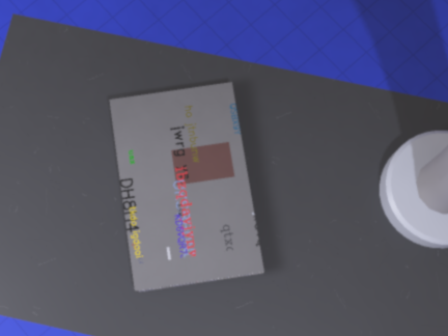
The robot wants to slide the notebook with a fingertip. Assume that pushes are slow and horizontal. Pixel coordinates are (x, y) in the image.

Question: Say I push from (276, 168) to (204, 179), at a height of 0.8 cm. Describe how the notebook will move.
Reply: It slides along with almost no turn.
